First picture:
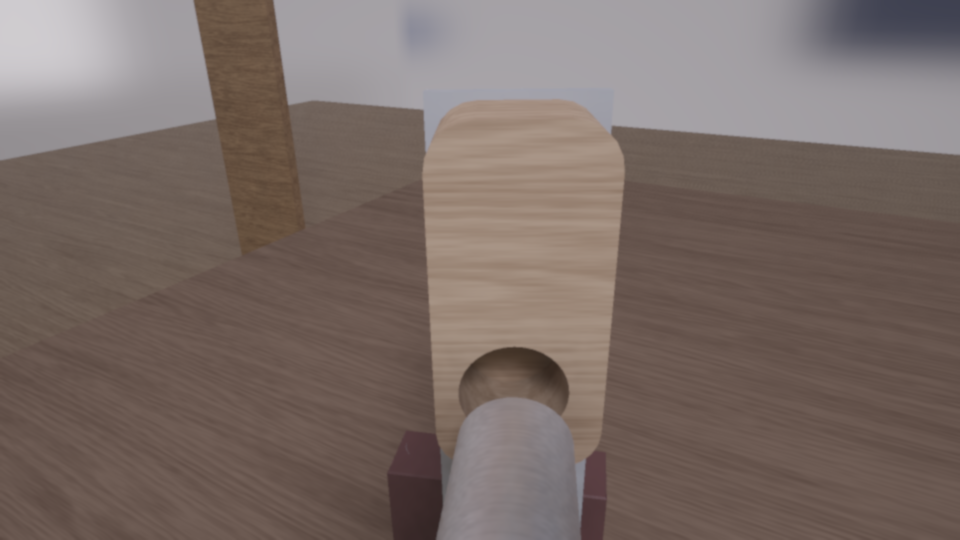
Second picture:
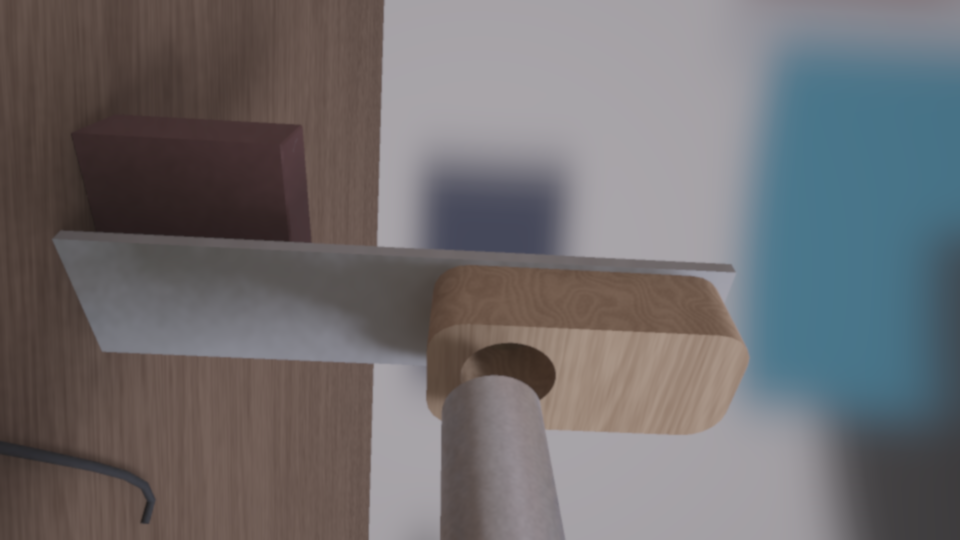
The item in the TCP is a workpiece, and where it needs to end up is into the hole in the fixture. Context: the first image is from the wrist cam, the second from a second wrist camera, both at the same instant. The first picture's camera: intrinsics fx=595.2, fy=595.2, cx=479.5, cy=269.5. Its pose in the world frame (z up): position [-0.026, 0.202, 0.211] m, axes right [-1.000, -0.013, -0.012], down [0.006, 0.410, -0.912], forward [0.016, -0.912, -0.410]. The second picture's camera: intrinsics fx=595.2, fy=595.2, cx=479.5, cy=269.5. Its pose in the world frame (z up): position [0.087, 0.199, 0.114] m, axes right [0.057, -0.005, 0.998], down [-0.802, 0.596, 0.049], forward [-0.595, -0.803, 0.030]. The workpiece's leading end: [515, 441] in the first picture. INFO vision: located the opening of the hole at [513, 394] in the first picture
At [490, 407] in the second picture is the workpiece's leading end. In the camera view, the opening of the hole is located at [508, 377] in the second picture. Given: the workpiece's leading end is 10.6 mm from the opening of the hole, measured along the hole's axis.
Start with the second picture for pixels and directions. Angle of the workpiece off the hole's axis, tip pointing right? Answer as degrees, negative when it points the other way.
-3
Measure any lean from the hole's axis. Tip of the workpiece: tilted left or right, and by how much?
Left by 3°
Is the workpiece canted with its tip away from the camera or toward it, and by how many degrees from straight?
Tip away from the camera, 5°
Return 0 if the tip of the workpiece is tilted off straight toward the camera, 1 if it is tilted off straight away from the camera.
1
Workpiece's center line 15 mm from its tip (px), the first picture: [512, 489]
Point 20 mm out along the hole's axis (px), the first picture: [517, 453]
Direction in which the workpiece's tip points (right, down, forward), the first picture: [0.10, -0.37, 0.93]
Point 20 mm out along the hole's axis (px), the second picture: [510, 438]
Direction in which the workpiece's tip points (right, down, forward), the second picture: [-0.05, -0.53, 0.85]
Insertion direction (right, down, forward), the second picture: [0.00, -0.60, 0.80]
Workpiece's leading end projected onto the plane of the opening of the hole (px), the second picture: [490, 376]
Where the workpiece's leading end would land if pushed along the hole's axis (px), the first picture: [513, 411]
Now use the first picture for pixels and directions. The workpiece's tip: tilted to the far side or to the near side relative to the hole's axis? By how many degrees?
3 degrees to the far side
